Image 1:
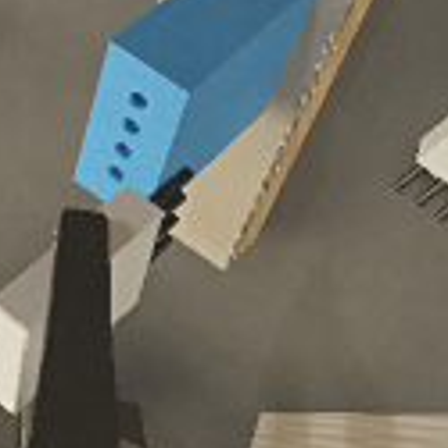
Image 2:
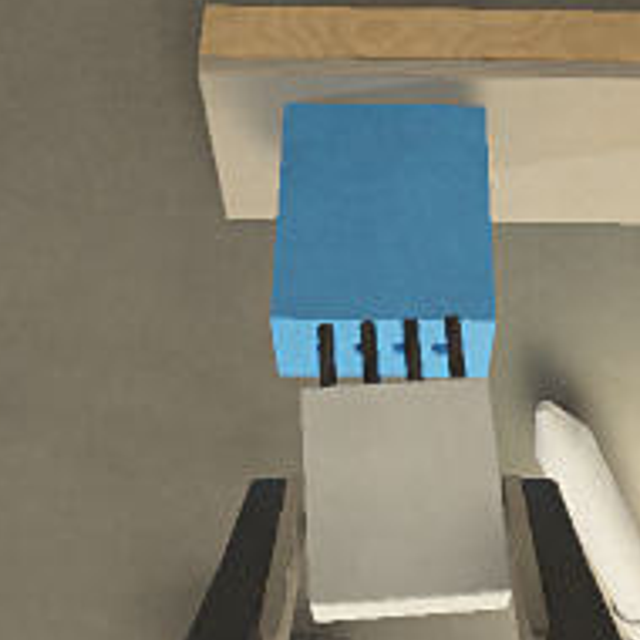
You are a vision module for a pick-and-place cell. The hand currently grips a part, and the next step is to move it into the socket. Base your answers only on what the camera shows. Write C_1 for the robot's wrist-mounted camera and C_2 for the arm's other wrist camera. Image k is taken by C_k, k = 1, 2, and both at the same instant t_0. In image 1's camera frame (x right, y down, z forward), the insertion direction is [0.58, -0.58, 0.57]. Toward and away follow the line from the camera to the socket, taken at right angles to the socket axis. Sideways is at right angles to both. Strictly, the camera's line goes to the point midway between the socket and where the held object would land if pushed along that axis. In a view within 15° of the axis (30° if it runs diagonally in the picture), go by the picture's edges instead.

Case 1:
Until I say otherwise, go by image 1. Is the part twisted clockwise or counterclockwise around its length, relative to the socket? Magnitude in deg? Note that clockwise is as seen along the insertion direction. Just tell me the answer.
Counterclockwise, 1 degree
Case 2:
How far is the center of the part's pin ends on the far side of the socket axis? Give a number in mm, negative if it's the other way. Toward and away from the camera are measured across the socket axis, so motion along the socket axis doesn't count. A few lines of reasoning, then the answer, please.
Image 1: tip at [177, 206], socket at [126, 139]
Image 2: tip at [388, 323], socket at [383, 349]
Let g be the gap along the axis, d the offset away from image 1's camera, and s the offset downward in image 1
s ≈ 11.8 mm
In image 1 it looks 0.7 mm out along the axis: 0.76 g + 0.65 d - 0.03 s = 0.7
In image 2 it looks 0.6 mm across the axis (right is positive): 0.94 d + 0.33 s = 0.6
Solving: g = 4.4 mm, d = -3.5 mm
Final answer: -3.5
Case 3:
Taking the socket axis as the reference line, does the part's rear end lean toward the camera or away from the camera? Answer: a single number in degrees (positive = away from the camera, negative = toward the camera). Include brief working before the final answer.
If it were straight, the part would be seen about 50° from end-on
It's seen about 55° from end-on
Its rear end leans 55 - 50 = 5° away from the camera, so its tip points toward the camera
Final answer: 5
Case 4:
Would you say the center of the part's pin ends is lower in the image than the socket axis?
Yes
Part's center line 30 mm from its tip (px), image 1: [32, 335]
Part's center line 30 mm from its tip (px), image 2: [407, 559]
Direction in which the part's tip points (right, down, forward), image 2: [-0.07, -0.91, 0.40]
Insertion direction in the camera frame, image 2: [0.00, -0.89, 0.45]
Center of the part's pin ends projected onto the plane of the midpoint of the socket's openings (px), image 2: [389, 293]
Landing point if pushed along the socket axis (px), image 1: [194, 190]
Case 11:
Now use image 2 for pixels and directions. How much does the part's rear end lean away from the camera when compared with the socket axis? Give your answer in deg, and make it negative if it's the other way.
3
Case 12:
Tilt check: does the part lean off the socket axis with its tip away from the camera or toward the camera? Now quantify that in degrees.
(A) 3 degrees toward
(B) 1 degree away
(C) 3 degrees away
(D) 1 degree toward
A
